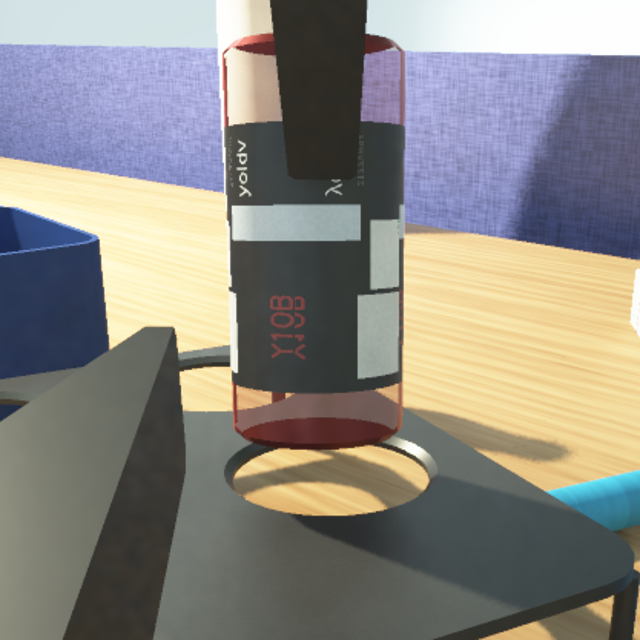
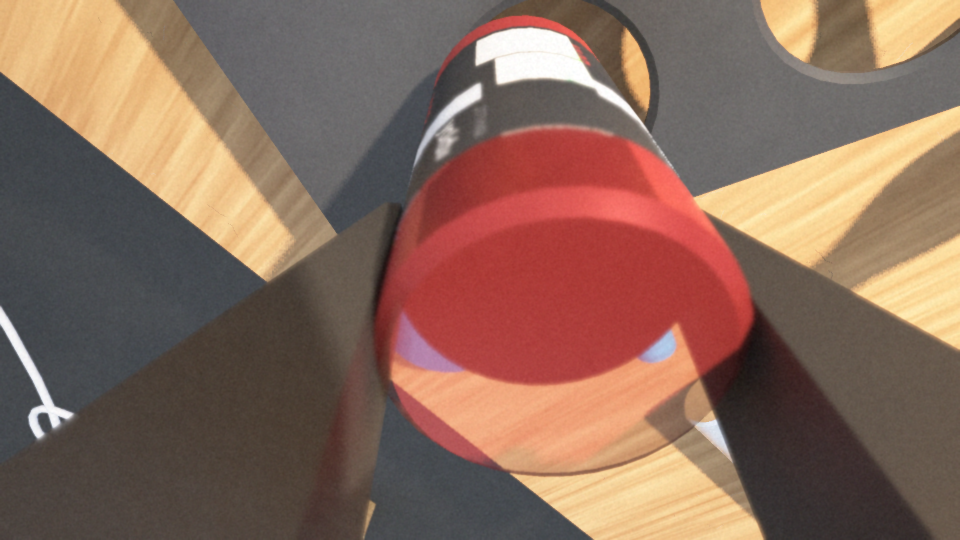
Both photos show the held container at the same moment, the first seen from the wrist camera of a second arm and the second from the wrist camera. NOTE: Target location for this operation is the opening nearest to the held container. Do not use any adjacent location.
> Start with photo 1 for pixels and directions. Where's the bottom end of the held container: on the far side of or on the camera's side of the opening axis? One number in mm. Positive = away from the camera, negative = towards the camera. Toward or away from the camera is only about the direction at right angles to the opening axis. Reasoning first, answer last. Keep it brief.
Photo 1: leading end at [318, 432], opening at [330, 468]
Photo 2: leading end at [518, 107], opening at [549, 104]
Let g be the gap along the axis, d the offset away from photo 1's camera, and s the offset to the right in photo 1
s ≈ -3.1 mm
In photo 1 it looks 8.6 mm out along the axis: 0.91 g + 0.41 d = 8.6
In photo 2 it looks -7.0 mm across the axis (right is positive): 0.99 d + 0.17 s = -7.0
Solving: g = 12.4 mm, d = -6.5 mm
So: -6.5

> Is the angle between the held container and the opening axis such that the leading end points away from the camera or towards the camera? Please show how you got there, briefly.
If it were straight, the held container would be seen about 68° from end-on
It's seen about 78° from end-on
Its back end leans 78 - 68 = 10° away from the camera, so its leading end points towards the camera
So: towards
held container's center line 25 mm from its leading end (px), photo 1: [316, 329]
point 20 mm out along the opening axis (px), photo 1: [330, 393]
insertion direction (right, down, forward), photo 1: [0.01, 0.92, 0.39]
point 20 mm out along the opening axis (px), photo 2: [543, 132]
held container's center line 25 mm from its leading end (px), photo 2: [525, 146]
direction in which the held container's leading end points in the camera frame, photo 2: [0.00, -0.56, 0.83]
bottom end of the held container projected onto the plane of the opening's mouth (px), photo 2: [524, 91]
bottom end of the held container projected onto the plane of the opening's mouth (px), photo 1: [318, 478]
